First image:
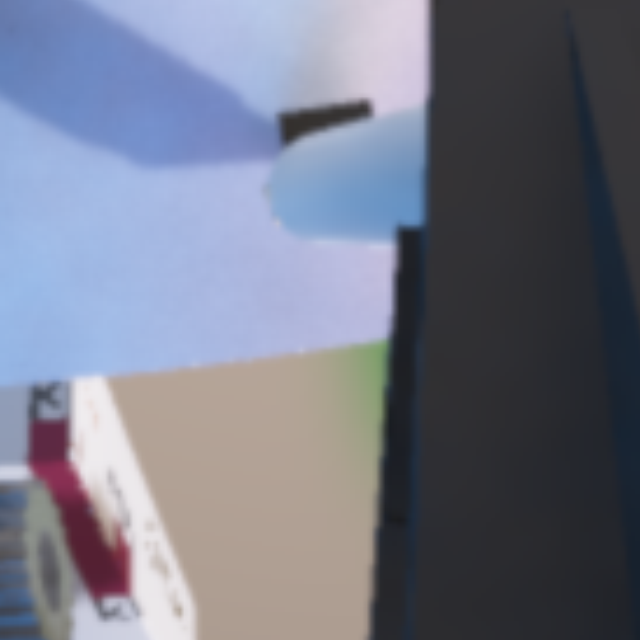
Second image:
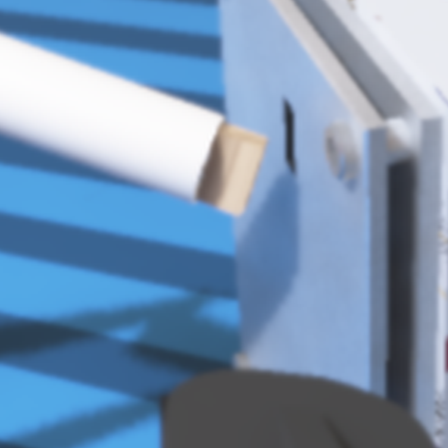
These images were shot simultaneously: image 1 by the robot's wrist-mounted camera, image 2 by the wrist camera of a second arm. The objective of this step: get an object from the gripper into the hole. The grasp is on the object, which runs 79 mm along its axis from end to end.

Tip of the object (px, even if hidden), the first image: (310, 190)
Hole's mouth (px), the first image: (327, 124)
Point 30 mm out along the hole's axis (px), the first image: (344, 277)
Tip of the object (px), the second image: (254, 177)
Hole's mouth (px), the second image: (289, 136)
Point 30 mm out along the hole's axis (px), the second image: (68, 174)
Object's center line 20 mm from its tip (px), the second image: (114, 126)
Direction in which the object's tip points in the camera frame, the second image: [0.93, 0.34, -0.17]
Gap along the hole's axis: 6.1 mm
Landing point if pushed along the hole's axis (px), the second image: (299, 169)
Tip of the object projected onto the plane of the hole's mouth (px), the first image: (308, 161)
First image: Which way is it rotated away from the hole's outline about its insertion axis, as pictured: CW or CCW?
CCW
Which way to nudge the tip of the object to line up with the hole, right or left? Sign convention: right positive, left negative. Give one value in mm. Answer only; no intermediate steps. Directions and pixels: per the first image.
2.4
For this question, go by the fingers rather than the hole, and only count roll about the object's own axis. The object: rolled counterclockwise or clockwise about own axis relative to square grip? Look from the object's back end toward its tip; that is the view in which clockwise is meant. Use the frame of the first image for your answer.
Counterclockwise
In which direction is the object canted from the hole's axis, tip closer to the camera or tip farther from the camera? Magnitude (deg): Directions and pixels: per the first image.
31.4° farther
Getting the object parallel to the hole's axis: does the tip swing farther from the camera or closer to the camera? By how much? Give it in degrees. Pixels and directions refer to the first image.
31.4° closer
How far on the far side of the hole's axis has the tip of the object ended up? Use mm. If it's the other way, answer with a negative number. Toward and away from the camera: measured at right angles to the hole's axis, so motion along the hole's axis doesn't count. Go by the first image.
4.5
